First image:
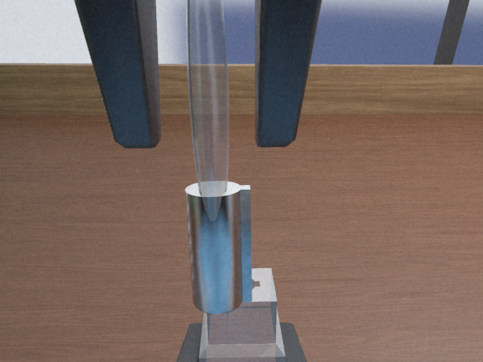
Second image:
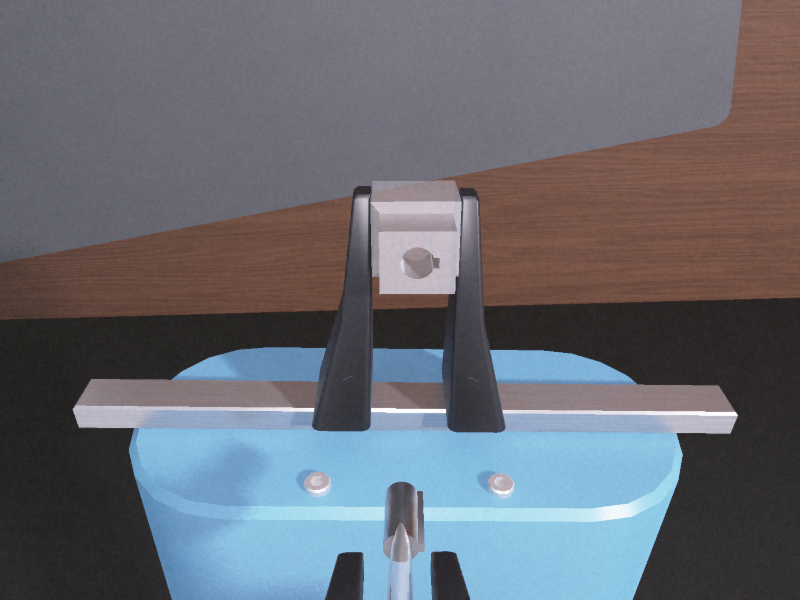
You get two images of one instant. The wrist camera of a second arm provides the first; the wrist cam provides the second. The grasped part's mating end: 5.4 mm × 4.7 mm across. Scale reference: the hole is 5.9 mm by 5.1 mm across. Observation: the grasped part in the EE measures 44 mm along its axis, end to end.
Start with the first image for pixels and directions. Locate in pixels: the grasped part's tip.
(218, 299)

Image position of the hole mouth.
(241, 284)

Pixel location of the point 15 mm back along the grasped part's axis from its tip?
(210, 135)

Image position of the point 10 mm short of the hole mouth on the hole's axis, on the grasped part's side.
(240, 232)

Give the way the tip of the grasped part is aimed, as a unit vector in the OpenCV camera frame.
[0.02, 0.96, 0.27]

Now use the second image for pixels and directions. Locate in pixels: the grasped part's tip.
(401, 494)

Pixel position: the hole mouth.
(417, 263)

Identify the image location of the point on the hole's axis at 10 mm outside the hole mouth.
(420, 291)

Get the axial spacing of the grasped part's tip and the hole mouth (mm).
17.6

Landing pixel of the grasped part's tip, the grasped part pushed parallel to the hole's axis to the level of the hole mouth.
(400, 420)

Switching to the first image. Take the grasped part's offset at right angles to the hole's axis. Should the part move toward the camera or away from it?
away

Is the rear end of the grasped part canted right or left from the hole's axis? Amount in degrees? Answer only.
1° left

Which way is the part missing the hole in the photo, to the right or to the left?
It's missing it to the left.

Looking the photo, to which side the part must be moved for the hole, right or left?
Right

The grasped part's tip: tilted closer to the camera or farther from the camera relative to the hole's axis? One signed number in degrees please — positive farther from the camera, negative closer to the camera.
-3

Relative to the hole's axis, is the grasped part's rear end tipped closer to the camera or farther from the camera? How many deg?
3° farther
